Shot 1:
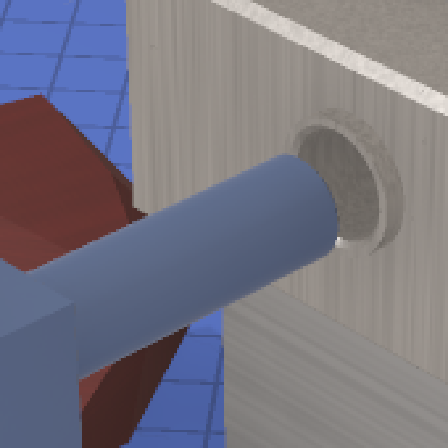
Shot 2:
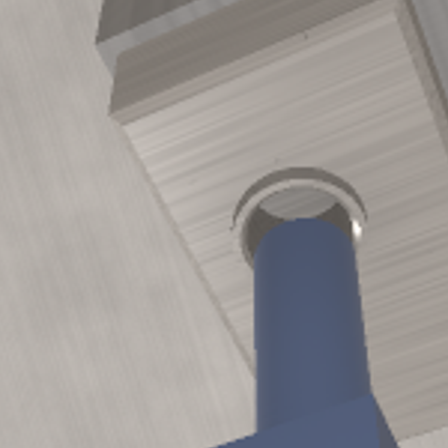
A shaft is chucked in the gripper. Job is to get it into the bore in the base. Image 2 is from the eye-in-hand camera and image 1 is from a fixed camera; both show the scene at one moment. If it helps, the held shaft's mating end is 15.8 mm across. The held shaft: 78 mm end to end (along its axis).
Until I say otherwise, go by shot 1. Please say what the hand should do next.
It's lined up and straight, so guide it straight in.
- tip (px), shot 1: (304, 204)
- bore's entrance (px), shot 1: (333, 187)
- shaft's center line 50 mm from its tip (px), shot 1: (32, 336)
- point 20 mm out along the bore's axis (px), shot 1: (231, 236)
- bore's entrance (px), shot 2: (300, 239)
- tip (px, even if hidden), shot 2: (304, 259)
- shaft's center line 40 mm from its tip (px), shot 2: (315, 425)
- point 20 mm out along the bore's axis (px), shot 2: (304, 313)
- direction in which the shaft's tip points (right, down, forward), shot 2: [-0.01, -0.69, 0.72]
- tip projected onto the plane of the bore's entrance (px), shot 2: (303, 238)
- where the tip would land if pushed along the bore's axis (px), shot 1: (333, 190)
